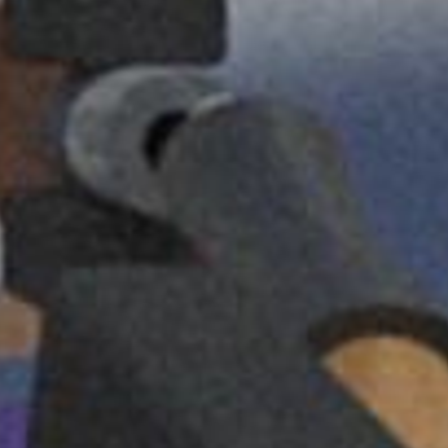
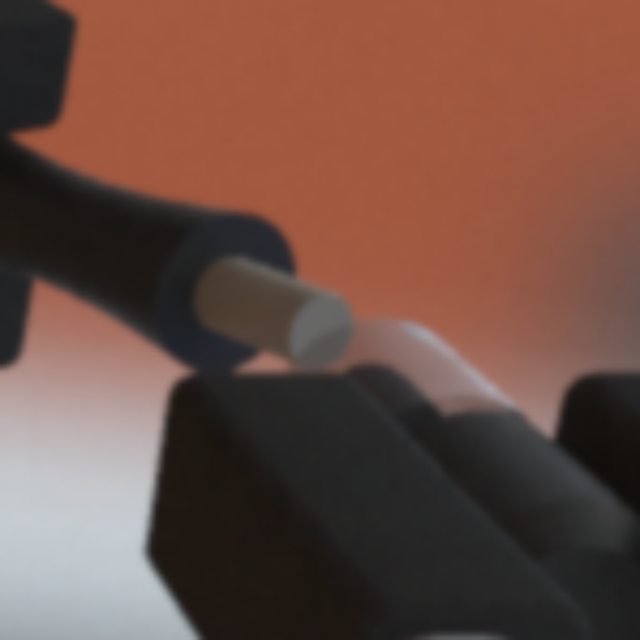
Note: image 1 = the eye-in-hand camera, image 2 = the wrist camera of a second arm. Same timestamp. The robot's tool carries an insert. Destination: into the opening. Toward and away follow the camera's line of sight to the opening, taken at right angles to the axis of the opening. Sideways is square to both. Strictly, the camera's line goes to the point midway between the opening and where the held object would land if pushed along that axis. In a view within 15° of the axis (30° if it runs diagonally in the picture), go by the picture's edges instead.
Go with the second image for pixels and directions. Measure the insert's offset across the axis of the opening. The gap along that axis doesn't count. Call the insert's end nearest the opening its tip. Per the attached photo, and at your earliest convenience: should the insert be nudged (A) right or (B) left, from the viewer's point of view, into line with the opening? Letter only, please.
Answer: B
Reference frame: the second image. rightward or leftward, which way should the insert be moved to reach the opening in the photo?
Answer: leftward
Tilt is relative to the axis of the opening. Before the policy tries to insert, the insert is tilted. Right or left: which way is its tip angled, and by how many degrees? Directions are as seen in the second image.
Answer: Right, 17 degrees
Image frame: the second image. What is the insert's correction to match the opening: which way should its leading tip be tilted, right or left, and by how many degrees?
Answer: Left, 17 degrees
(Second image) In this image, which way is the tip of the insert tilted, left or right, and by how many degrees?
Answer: Right, 17 degrees
